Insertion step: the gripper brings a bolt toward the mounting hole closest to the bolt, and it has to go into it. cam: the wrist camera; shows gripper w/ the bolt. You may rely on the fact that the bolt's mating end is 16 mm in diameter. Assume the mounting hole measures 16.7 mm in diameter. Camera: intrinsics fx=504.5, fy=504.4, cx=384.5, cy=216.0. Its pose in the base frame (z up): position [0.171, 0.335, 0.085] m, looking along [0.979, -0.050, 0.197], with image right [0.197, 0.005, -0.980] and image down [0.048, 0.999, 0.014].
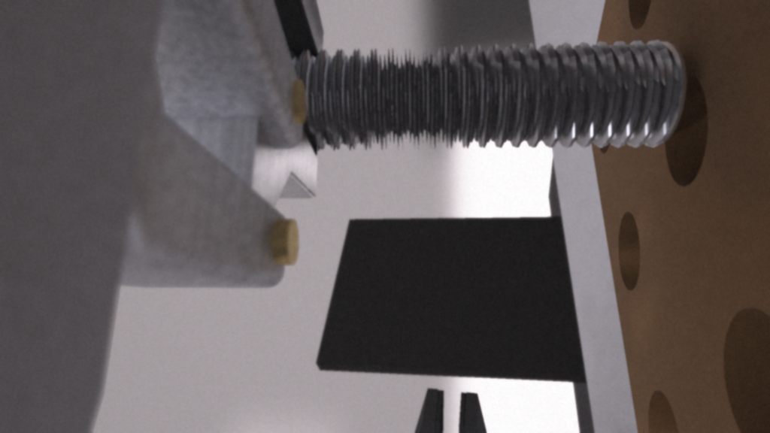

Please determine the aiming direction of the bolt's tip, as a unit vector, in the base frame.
[0.14, 0.00, -0.99]

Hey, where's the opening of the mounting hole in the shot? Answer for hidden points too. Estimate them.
(684, 131)

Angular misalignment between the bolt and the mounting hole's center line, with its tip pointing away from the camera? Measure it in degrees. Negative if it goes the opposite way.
8

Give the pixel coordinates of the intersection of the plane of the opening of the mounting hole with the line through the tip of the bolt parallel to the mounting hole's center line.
(683, 93)

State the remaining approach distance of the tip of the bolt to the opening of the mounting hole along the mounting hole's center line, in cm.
0.30 cm

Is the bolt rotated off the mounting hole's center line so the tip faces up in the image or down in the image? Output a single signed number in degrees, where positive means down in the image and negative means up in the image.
2

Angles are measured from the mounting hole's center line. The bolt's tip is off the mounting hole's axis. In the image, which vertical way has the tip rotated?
Down

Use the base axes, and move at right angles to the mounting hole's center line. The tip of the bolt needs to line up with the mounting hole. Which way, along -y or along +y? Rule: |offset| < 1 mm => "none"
+y

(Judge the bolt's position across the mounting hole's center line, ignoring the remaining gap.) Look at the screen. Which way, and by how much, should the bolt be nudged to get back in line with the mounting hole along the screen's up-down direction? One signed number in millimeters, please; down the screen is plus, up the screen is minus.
+5.6 mm

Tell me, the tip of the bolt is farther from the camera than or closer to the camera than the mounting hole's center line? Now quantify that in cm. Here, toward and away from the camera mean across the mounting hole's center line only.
Farther, 0.12 cm

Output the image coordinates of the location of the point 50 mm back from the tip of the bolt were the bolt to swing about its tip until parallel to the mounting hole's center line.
(344, 112)

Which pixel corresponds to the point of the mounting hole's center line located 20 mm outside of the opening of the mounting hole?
(545, 137)

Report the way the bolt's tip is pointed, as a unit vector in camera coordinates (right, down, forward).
[1.00, -0.01, -0.05]

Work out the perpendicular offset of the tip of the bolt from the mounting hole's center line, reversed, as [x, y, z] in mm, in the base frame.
[0.1, 5.7, 0.0]

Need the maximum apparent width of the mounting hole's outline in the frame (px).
113 px

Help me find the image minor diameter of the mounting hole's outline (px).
42 px

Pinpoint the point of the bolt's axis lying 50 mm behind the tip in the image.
(334, 100)
